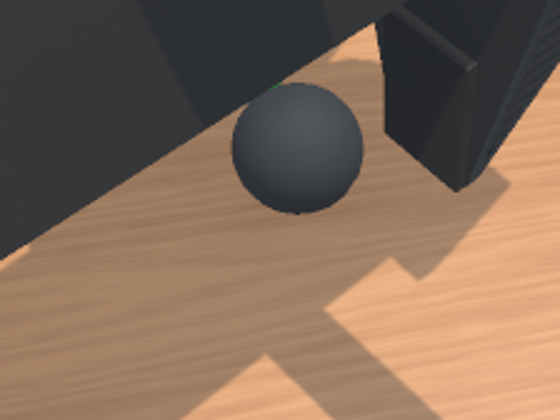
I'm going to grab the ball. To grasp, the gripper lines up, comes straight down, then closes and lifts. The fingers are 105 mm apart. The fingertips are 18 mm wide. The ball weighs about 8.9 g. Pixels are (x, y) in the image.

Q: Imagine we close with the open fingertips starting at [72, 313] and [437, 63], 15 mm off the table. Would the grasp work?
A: Yes.
